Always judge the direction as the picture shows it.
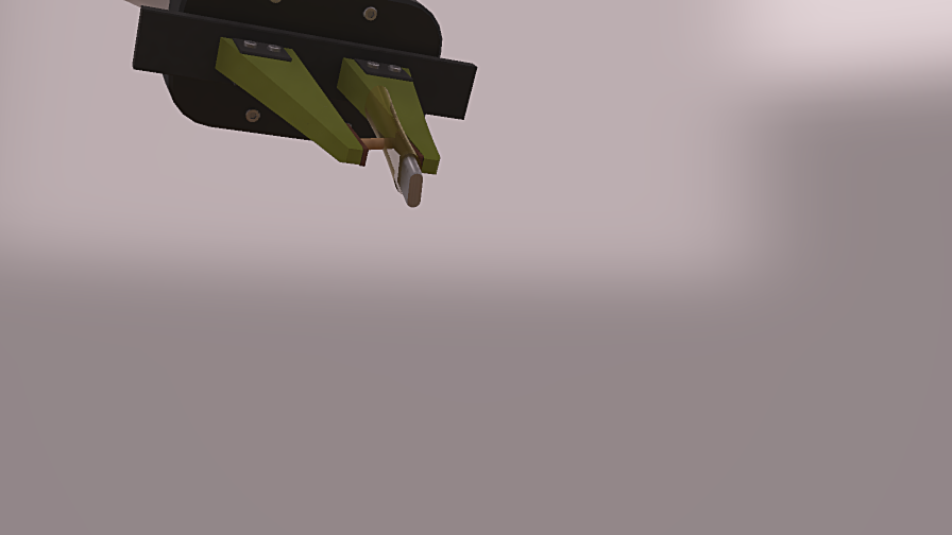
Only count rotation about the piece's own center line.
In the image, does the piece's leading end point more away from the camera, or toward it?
toward
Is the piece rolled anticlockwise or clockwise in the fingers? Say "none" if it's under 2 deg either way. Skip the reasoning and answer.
anticlockwise
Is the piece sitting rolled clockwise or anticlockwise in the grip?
anticlockwise
